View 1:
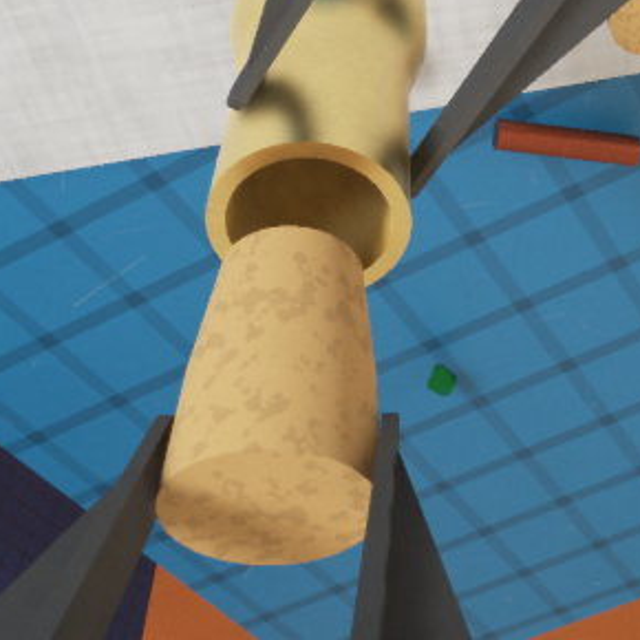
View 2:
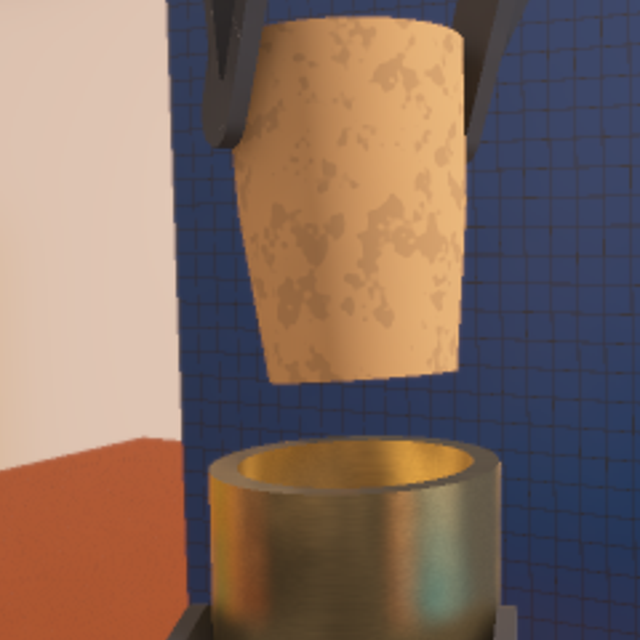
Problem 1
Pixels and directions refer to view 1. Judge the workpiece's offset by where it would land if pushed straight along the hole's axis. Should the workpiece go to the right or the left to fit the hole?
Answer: It should go to the right.
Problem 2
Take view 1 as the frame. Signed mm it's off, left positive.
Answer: 1.8 mm
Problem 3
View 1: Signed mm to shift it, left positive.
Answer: -1.8 mm
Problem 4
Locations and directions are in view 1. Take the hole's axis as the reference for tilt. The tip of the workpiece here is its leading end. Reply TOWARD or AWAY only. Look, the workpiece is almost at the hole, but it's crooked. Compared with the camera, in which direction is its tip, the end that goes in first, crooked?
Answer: TOWARD
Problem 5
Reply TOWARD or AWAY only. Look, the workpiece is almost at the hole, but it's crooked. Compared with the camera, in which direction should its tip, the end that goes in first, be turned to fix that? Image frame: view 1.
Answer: AWAY
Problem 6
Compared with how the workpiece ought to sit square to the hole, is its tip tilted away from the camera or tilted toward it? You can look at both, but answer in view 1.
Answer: Toward it
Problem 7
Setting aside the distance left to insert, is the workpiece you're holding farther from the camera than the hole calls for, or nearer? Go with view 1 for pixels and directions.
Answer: Farther
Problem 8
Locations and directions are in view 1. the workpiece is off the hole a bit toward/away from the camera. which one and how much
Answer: away, 2.3 mm
